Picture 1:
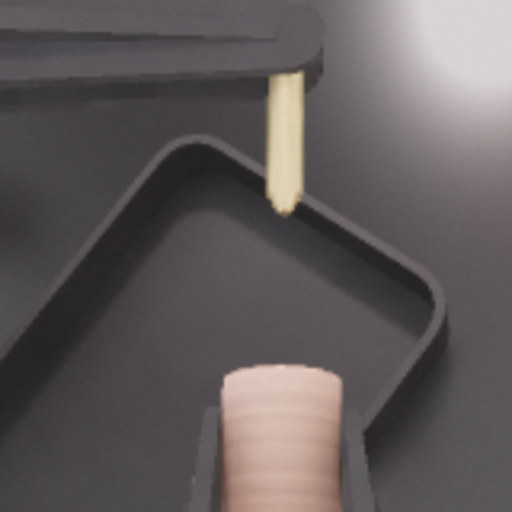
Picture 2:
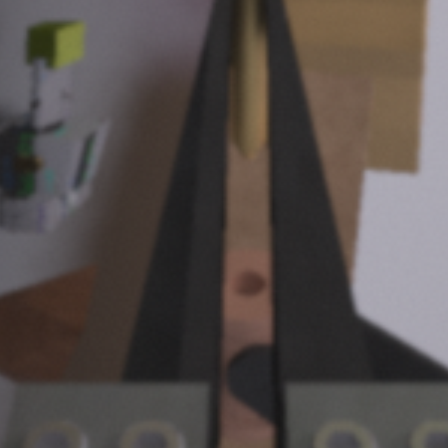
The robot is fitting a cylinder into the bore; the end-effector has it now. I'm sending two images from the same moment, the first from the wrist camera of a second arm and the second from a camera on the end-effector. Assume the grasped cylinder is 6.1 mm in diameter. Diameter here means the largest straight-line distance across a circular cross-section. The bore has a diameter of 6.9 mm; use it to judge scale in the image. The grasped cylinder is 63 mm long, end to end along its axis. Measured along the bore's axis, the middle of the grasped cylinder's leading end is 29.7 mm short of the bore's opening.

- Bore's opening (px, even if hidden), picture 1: (282, 382)
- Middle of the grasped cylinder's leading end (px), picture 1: (284, 212)
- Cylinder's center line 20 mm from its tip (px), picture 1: (285, 106)
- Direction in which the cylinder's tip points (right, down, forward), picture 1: [-0.01, 0.96, -0.29]
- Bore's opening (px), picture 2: (247, 283)
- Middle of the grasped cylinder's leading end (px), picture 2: (248, 155)
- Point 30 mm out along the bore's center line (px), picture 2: (248, 153)
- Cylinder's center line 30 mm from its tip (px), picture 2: (248, 9)
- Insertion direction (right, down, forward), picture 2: [-0.01, 0.91, 0.42]
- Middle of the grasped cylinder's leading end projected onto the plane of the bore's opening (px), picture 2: (247, 283)
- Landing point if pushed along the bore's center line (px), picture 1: (282, 382)
